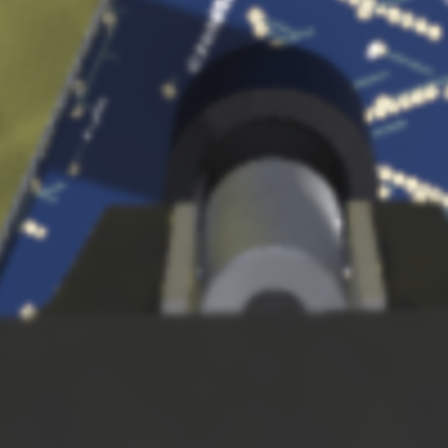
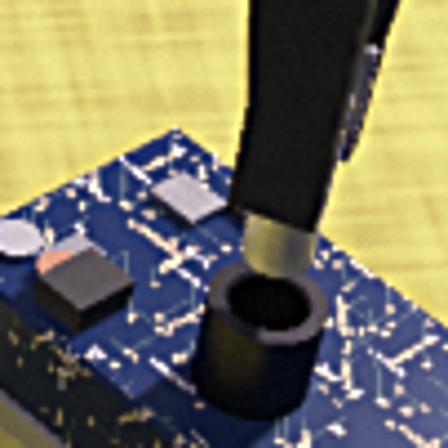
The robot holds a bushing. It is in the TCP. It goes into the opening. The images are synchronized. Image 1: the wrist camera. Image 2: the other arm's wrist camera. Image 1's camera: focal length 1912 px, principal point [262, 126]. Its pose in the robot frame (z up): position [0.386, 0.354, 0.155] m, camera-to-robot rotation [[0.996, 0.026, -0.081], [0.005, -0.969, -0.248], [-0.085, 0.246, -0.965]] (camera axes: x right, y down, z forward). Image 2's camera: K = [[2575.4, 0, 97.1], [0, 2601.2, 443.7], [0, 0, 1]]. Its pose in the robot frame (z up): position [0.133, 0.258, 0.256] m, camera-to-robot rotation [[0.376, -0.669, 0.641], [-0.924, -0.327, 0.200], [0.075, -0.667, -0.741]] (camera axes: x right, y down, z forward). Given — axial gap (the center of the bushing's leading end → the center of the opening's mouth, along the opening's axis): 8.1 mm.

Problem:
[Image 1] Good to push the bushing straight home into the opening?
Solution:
Yes. It's lined up and straight, so guide it straight in.
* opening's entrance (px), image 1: [271, 193]
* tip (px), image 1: [272, 222]
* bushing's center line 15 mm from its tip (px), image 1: [273, 299]
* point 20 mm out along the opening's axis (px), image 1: [273, 288]
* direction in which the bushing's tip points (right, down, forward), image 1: [0.00, -0.28, 0.96]
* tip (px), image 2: [276, 253]
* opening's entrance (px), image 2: [268, 300]
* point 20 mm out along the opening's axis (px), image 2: [297, 183]
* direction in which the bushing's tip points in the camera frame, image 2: [-0.14, 0.71, 0.69]
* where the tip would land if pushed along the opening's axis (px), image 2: [265, 299]
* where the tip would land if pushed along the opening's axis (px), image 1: [271, 187]

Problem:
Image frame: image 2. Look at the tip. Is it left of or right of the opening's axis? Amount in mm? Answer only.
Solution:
left, 0.4 mm
